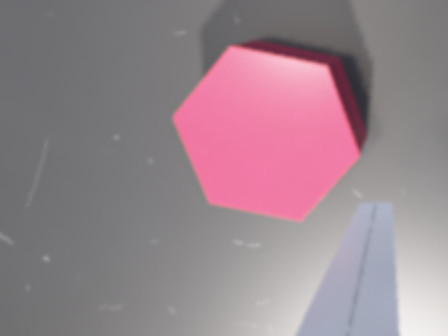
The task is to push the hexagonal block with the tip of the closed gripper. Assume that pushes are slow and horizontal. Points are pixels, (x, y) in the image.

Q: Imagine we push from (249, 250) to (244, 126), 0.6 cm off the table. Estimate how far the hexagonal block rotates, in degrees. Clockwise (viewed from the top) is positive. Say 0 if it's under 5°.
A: 26
